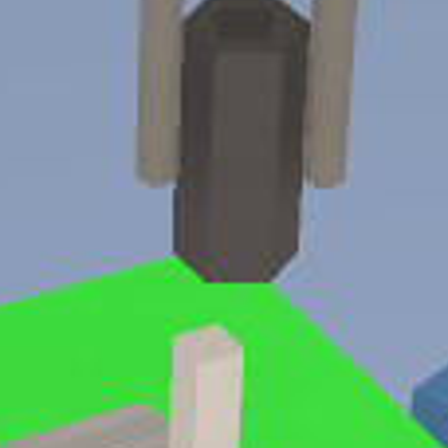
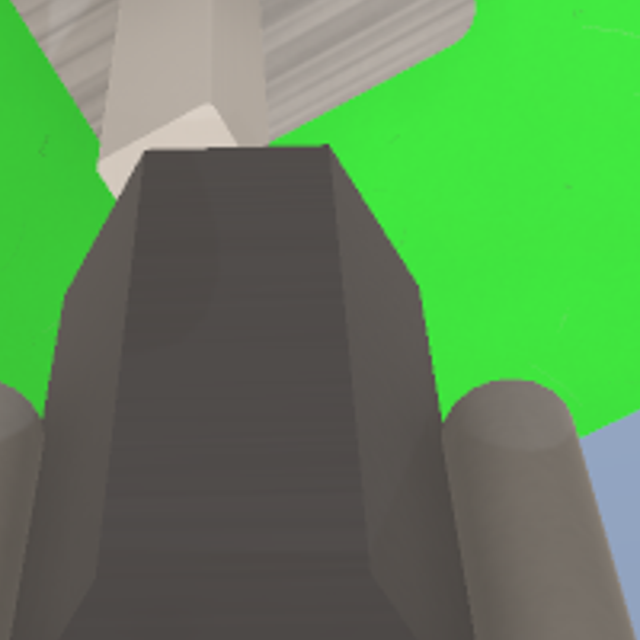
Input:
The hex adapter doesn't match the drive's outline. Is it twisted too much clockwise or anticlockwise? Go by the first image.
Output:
clockwise
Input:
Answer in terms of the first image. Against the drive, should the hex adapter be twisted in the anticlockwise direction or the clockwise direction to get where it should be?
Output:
anticlockwise
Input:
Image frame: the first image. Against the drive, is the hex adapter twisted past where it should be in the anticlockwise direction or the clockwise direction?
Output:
clockwise
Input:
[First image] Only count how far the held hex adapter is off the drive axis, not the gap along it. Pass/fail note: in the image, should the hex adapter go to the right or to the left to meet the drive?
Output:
To the left
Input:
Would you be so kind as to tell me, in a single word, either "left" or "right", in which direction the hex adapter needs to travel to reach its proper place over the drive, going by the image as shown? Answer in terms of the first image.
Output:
left
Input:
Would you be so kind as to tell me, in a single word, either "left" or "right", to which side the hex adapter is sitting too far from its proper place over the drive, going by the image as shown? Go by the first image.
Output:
right
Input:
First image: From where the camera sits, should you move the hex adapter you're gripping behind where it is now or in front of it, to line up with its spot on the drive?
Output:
In front
